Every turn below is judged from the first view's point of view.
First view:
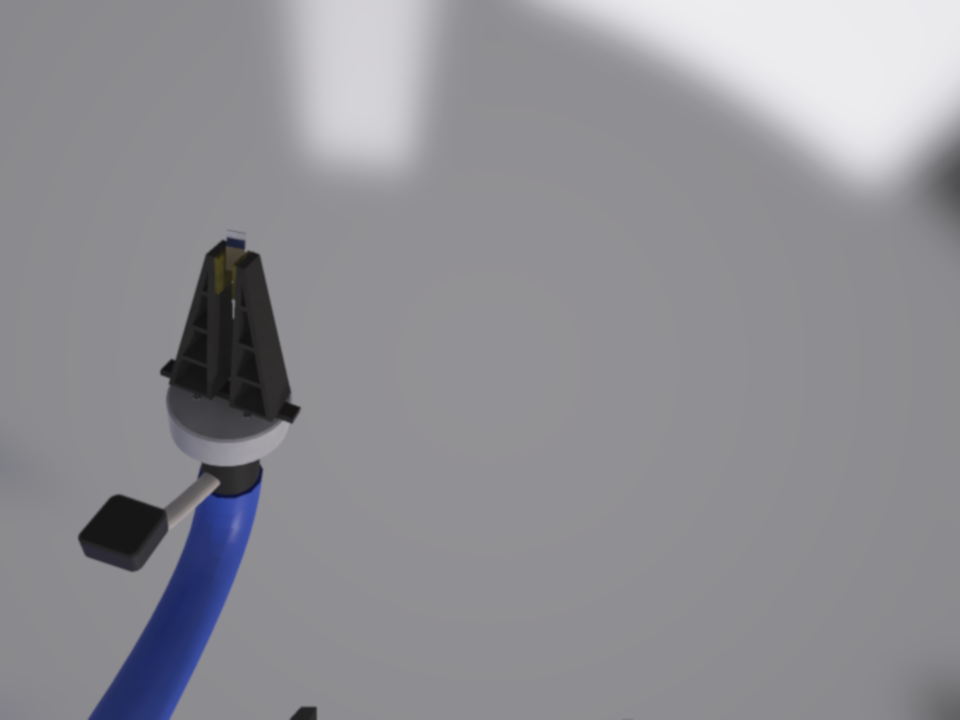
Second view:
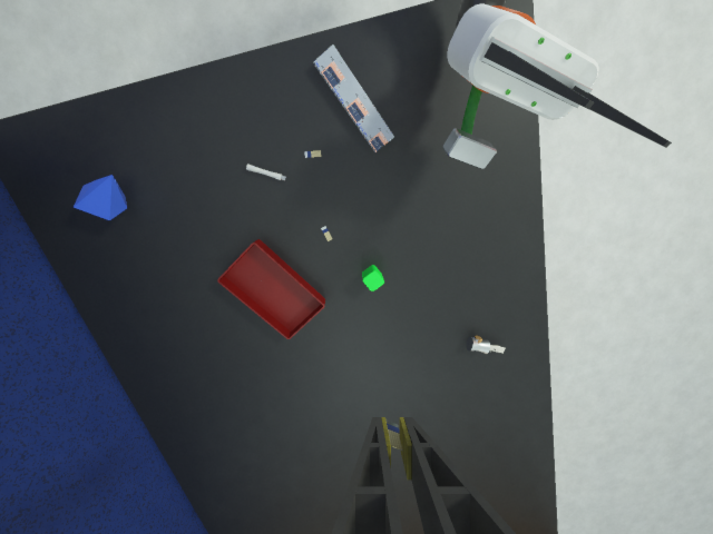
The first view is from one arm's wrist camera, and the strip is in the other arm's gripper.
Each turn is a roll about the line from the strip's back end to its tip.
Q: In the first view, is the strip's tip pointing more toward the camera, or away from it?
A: toward

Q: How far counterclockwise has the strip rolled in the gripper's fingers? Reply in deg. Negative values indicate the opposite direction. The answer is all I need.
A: 21
